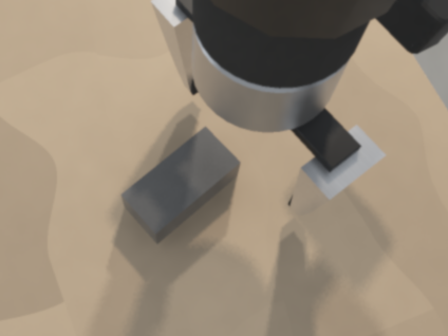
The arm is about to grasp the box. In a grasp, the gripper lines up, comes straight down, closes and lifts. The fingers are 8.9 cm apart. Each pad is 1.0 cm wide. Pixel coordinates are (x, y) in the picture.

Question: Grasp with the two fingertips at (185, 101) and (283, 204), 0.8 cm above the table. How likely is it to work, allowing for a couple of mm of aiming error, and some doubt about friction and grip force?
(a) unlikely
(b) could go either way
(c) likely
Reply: a
